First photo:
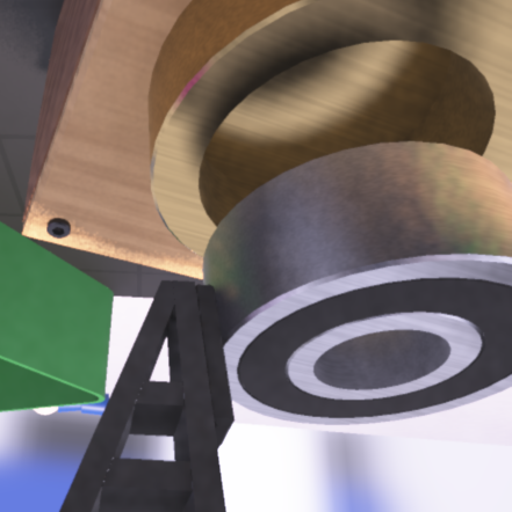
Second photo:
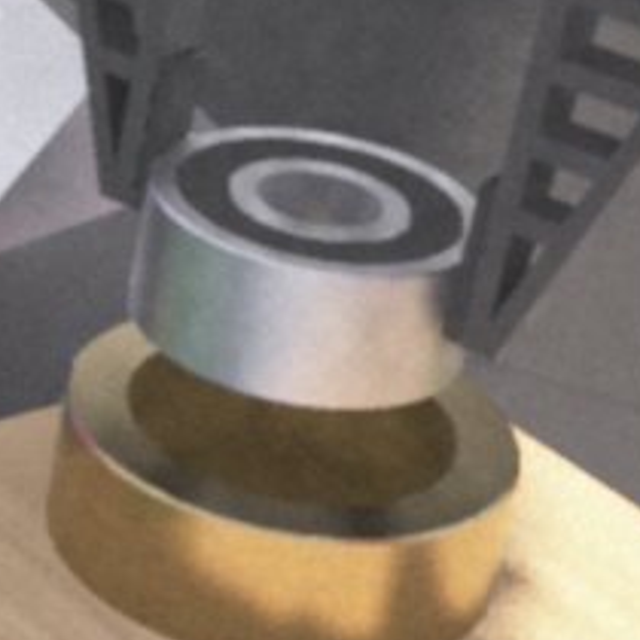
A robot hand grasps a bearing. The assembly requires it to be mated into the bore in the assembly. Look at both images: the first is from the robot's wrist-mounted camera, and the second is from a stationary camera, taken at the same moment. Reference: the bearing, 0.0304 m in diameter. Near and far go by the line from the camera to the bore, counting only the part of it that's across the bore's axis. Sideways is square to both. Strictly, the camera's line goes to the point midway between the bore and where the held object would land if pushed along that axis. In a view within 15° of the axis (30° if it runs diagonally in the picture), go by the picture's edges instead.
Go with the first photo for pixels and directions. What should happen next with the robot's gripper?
Move the bearing 1.6 mm right and 2.3 mm closer to the camera. Then slide it straight in.

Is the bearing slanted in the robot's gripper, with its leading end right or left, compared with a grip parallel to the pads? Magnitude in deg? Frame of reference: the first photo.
0 degrees
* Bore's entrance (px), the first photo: (334, 169)
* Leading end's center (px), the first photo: (345, 257)
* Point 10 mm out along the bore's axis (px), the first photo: (355, 235)
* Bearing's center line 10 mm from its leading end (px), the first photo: (370, 336)
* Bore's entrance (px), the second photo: (291, 416)
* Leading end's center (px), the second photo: (294, 325)
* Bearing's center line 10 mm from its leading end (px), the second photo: (313, 227)
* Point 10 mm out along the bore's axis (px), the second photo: (309, 322)
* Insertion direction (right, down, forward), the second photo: [-0.07, 0.89, 0.45]
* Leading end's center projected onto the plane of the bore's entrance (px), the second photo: (275, 426)
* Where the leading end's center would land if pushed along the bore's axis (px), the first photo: (324, 187)
